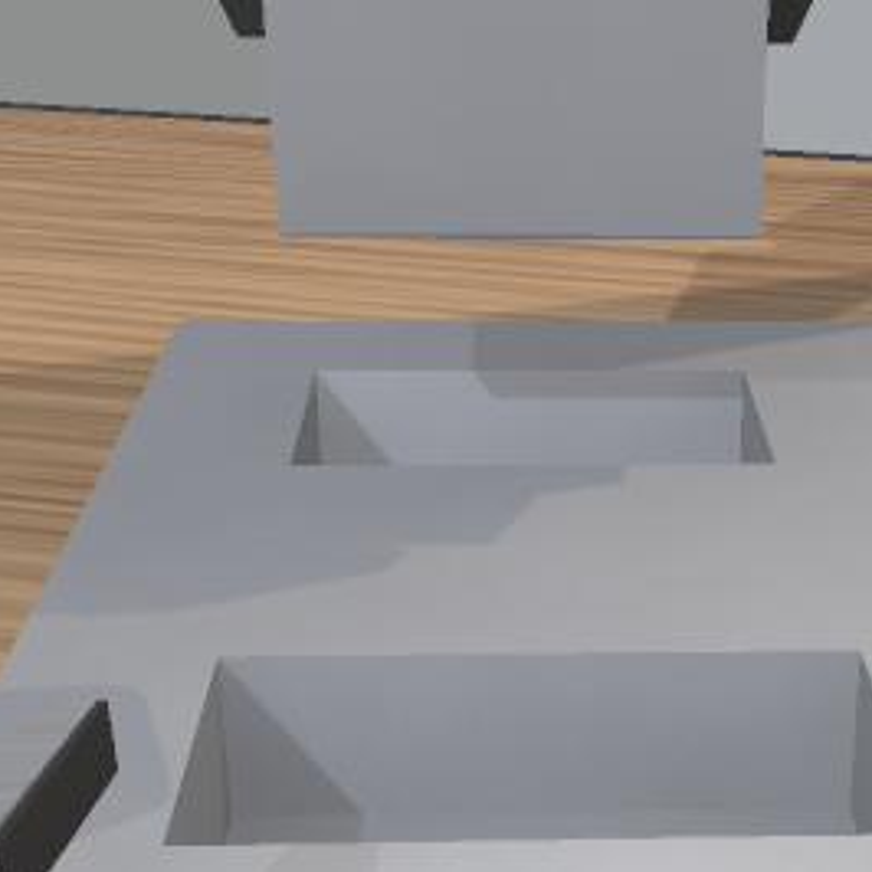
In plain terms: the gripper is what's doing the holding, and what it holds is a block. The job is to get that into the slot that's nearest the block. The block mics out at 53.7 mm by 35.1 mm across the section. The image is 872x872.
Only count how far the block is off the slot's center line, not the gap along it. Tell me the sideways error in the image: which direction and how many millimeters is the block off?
Left, 1.3 mm
